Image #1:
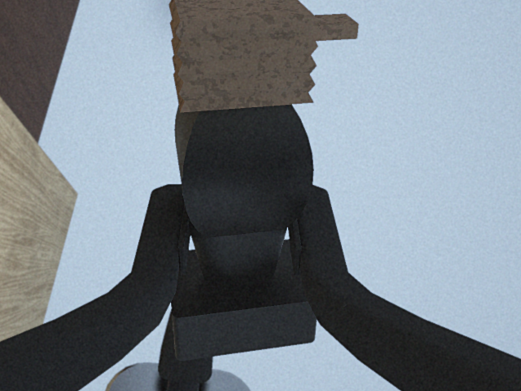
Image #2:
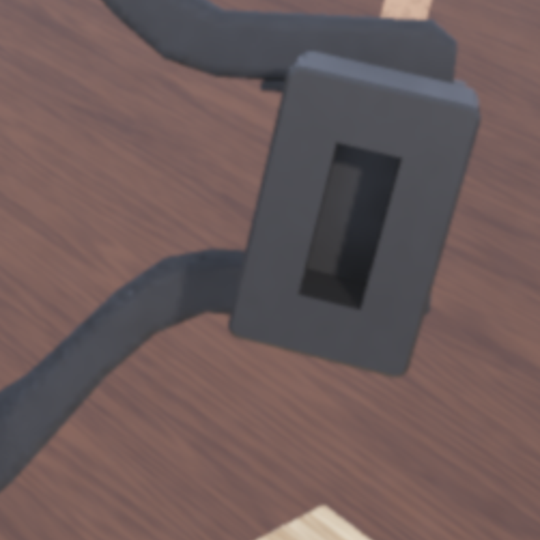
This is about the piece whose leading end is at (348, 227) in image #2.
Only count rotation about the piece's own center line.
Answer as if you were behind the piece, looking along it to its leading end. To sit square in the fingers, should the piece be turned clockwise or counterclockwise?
Clockwise

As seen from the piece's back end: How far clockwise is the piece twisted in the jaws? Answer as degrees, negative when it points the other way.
-9.8
